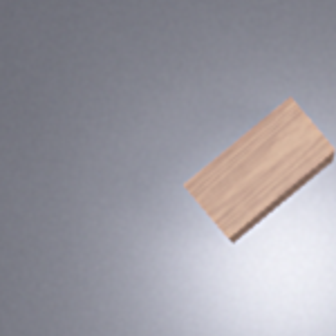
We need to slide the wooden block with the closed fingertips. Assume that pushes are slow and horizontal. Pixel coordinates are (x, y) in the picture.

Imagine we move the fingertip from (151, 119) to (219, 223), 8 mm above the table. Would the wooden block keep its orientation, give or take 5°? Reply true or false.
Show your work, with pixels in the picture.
In the picture, it goes mostly down.
The center of mass is at (261, 172).
The push's line passes left of the center of mass.
Pushing down, left of the center of mass, turns it counterclockwise.
Answer: false
